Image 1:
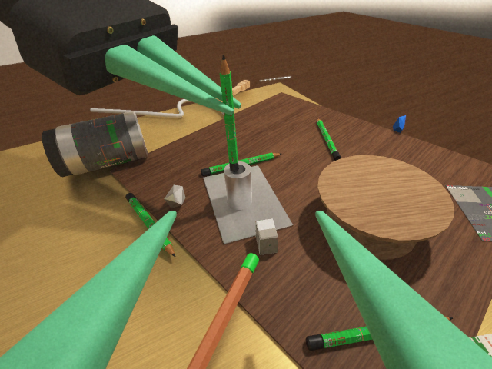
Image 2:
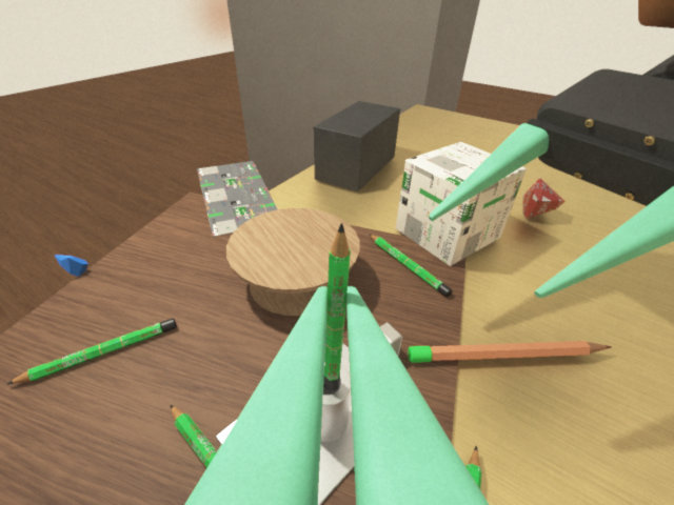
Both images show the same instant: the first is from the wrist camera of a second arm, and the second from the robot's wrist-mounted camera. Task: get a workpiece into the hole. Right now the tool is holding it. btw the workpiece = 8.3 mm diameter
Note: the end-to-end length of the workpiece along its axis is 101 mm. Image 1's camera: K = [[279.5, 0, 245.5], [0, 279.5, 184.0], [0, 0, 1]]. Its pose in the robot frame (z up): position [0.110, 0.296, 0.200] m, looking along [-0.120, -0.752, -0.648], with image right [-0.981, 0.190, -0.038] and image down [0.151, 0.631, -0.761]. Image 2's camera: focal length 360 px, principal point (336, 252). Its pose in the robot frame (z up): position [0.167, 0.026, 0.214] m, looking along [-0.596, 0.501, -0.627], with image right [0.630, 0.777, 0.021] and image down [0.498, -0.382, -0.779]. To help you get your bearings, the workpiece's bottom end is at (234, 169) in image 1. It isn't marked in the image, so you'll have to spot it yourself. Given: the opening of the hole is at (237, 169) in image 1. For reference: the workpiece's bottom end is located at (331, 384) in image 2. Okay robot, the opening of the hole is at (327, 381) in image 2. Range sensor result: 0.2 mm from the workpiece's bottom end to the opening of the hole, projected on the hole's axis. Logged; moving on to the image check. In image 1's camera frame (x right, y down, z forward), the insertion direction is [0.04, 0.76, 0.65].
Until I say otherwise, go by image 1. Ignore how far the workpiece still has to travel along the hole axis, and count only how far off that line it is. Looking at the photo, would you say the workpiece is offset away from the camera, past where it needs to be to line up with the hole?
No
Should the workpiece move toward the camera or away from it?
away
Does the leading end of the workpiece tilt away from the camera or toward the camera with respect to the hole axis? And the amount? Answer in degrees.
Away, 1 degree
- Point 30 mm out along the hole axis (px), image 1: (235, 141)
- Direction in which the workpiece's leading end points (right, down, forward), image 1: [0.05, 0.75, 0.66]
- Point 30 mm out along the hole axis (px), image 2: (327, 346)
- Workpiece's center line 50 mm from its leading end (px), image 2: (335, 321)
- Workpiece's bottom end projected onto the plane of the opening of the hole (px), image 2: (331, 384)
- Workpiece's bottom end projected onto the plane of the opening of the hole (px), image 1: (234, 170)
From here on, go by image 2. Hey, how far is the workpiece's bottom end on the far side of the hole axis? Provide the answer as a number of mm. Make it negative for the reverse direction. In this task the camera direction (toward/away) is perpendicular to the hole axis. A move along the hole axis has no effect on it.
-1.8
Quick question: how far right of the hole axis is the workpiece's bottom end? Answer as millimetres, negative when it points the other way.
2.4
